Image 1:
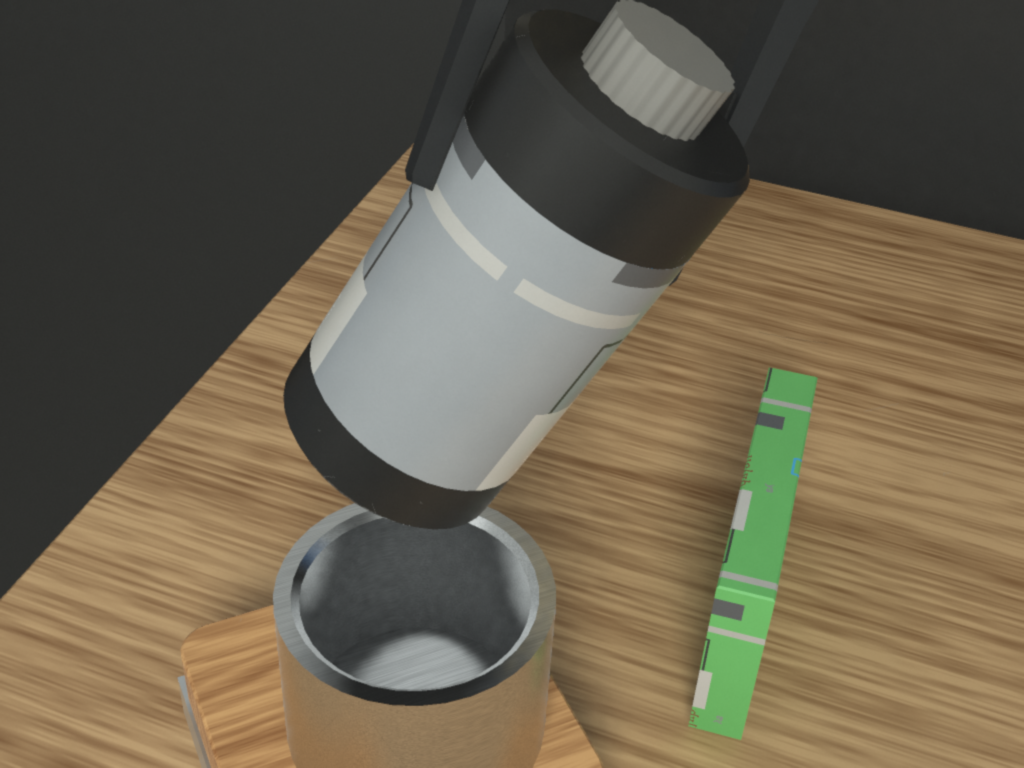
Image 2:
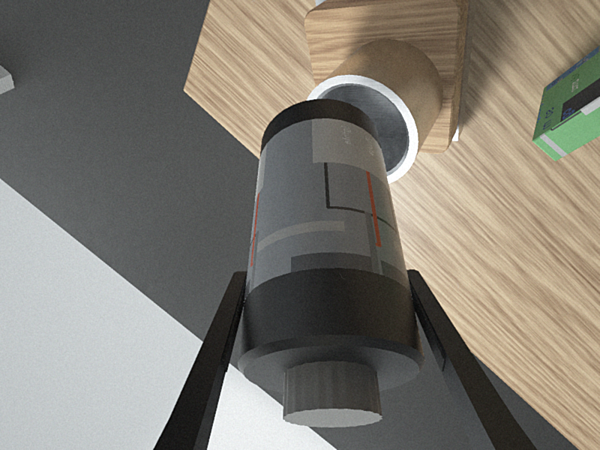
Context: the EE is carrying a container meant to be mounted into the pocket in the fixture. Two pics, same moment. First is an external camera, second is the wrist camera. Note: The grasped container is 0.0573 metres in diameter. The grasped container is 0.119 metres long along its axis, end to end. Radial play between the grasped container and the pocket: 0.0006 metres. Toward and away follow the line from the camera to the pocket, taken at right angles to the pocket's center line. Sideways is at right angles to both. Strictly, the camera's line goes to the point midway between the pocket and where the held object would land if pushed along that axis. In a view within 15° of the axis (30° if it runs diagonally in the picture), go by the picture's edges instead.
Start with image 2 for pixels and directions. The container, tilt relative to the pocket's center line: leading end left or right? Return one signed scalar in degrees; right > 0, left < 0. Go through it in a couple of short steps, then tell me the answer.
Leading end at (319, 148)
50 mm back along its center line: (323, 229)
If it were straight, that would be at (264, 212)
The difference has a component of 56.2 px right
At about 2.45 px/mm, that's 56.2 / 2.45 = 22.9 mm
Its back end leans asin(22.9 / 50) = 27° that way, so its leading end points left
So: -27

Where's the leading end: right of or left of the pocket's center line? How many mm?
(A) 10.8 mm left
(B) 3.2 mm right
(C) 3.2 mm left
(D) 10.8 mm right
A

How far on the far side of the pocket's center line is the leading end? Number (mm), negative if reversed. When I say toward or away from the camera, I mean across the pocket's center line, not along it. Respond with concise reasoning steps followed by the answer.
Image 2: leading end at (319, 148), pocket at (355, 136)
Image 1: leading end at (388, 440), pocket at (415, 590)
Let g be the gap along the axis, d the offset away from image 2's camera, and s the offset to the right in image 2
s ≈ -10.8 mm
In image 2 it looks 15.0 mm out along the axis: 0.62 g + 0.78 d + 0.03 s = 15.0
In image 1 it looks 35.9 mm out along the axis: 0.67 g - 0.7 d - 0.26 s = 35.9
Solving: g = 38.2 mm, d = -10.7 mm
So: -10.7
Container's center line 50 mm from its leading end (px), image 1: (495, 293)
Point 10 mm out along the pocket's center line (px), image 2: (348, 145)
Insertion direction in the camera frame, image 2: [0.49, -0.65, 0.58]
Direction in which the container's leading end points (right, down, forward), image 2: [0.00, -0.79, 0.61]
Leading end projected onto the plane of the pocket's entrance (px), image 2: (351, 111)
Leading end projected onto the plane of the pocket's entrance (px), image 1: (390, 550)

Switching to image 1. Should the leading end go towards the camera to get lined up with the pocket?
Yes

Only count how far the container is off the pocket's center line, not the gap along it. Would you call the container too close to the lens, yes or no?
No
